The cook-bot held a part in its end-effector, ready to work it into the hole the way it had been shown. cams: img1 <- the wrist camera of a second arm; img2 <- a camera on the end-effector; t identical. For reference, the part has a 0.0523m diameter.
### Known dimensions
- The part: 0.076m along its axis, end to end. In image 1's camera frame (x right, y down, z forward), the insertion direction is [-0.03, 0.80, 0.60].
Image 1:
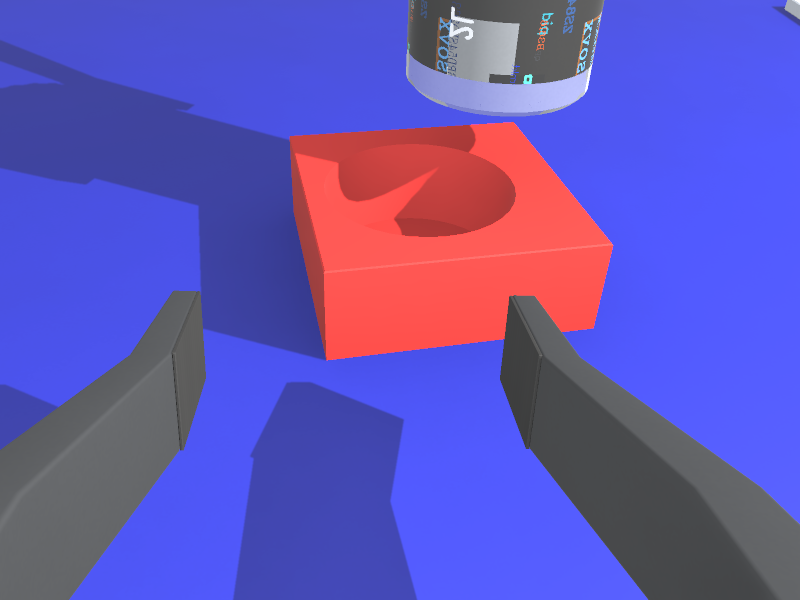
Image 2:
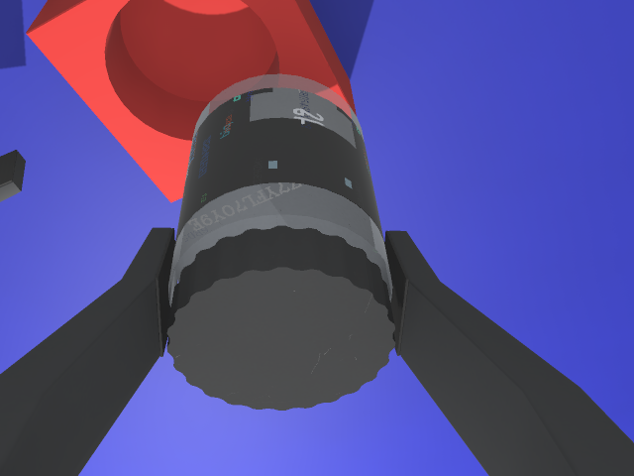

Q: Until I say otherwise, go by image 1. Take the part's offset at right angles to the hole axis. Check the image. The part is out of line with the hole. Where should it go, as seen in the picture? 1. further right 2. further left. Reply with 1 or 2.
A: 2
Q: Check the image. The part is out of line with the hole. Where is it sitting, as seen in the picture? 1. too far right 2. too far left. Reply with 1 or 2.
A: 1
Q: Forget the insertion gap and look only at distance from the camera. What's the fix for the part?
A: Move it toward the camera.
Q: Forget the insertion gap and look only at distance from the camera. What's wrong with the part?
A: Too far from the camera.
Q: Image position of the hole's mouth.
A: (420, 185)
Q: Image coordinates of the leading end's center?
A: (495, 82)
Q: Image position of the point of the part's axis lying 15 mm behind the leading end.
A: (501, 30)
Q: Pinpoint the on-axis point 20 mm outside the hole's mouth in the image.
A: (423, 119)
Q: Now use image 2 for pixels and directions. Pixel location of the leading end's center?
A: (278, 148)
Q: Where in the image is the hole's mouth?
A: (193, 69)
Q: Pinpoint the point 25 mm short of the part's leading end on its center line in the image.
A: (279, 199)
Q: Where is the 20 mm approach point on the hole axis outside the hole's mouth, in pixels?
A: (187, 101)
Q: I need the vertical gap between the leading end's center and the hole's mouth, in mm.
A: 22.7
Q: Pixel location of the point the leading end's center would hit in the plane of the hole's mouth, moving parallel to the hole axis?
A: (278, 109)
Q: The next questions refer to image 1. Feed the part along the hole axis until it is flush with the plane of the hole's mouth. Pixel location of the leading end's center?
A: (487, 154)
